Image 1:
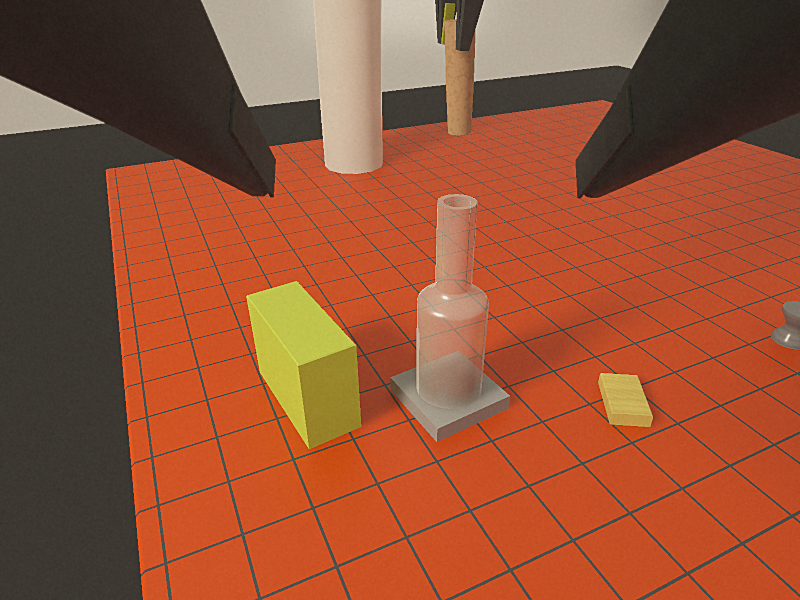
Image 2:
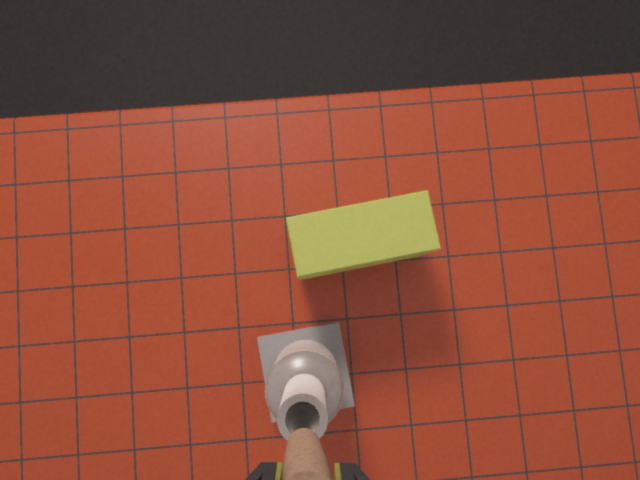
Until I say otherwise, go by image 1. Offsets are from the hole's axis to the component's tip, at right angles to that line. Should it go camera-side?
Yes.
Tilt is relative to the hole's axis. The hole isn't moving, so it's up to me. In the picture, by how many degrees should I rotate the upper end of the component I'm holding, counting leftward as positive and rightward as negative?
-2.3°
